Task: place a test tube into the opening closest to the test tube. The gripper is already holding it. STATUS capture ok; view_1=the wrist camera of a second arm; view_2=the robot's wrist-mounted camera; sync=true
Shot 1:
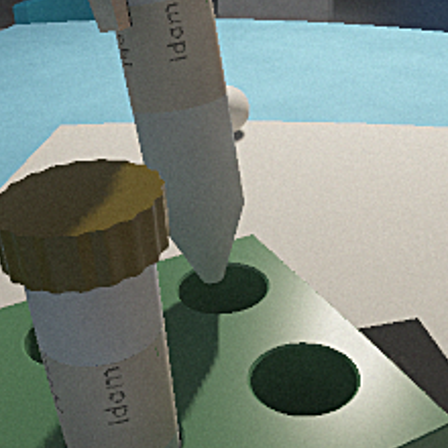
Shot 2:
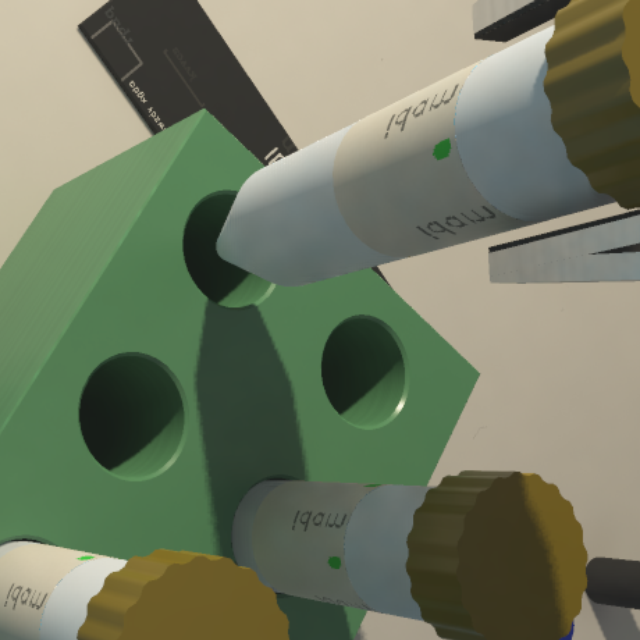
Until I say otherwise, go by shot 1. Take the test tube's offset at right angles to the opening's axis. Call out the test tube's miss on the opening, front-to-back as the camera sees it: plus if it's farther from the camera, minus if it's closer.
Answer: +1.4 mm

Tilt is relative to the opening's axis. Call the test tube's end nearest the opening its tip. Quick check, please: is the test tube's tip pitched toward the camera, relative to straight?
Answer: Yes

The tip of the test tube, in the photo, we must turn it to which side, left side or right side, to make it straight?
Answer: left

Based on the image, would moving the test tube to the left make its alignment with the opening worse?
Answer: Yes

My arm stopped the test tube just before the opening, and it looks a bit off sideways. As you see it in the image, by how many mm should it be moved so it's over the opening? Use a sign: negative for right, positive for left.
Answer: -2.3 mm
